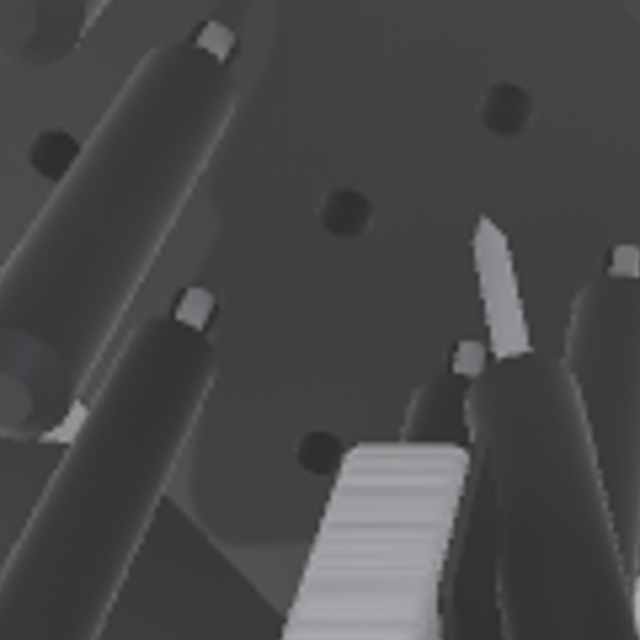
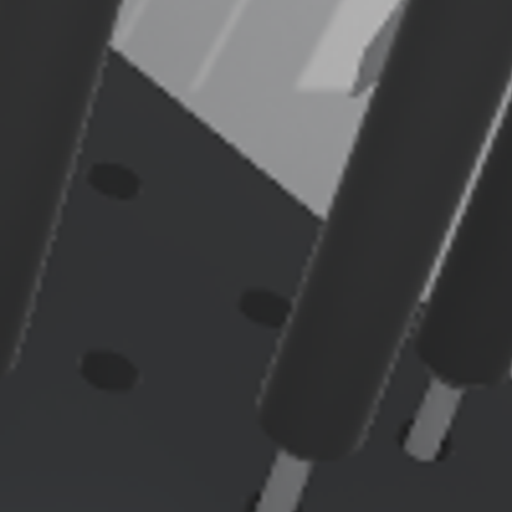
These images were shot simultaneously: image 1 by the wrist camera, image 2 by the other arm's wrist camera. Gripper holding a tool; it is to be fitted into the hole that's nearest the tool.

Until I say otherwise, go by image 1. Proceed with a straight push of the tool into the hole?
Not yet. Swing the tool's rear end 13 degrees left, pivoting on its leading end. Then push it straight in.
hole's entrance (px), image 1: [506, 110]
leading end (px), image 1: [484, 218]
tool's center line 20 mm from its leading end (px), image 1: [520, 390]
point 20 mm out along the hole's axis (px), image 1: [472, 229]
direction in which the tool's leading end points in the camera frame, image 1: [-0.21, -0.65, 0.73]
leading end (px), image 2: [352, 96]
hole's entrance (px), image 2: [265, 307]
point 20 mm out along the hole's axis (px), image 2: [356, 59]
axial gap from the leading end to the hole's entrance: 18 mm
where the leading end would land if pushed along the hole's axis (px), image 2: [273, 312]
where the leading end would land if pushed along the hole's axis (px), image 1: [513, 115]
